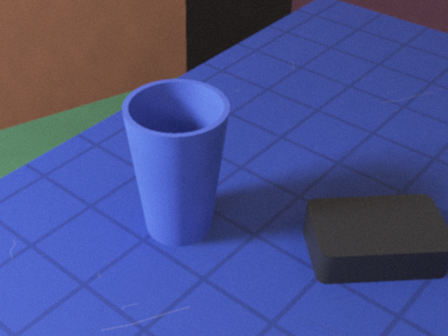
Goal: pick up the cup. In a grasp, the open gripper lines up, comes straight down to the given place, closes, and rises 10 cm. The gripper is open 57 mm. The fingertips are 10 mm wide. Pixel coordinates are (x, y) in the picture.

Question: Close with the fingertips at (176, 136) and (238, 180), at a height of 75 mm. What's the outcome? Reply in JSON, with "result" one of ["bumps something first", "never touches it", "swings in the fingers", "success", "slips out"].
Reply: {"result": "success"}
